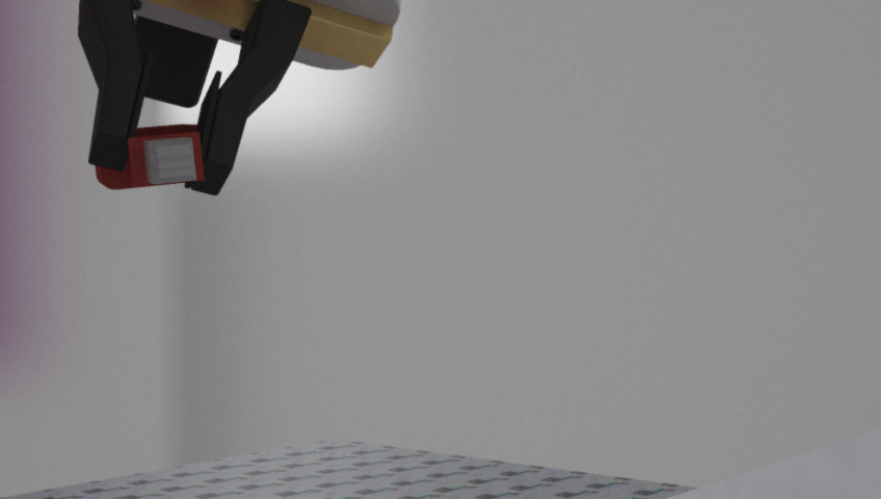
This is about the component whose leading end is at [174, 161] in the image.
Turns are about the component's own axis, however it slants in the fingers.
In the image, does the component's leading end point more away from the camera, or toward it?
toward
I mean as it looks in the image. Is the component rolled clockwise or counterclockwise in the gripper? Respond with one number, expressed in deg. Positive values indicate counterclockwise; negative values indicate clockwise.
20
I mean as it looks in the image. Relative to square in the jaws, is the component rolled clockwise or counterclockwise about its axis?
counterclockwise
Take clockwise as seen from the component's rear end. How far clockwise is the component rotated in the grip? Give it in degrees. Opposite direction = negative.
20
